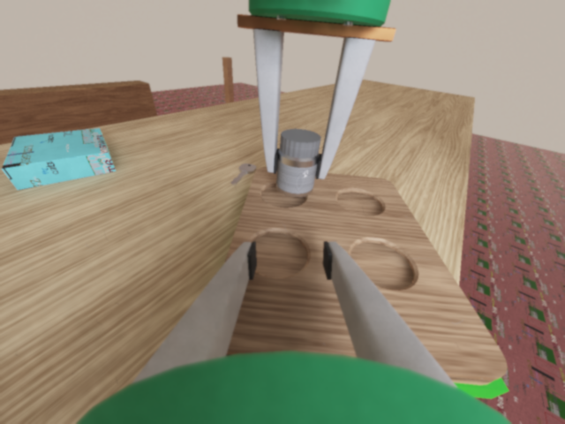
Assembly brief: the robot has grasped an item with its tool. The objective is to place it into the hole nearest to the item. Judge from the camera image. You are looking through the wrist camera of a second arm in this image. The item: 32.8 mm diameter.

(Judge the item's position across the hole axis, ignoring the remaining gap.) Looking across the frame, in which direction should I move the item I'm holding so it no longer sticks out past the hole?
To the left.
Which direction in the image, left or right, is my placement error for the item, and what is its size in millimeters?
Right, 9 mm
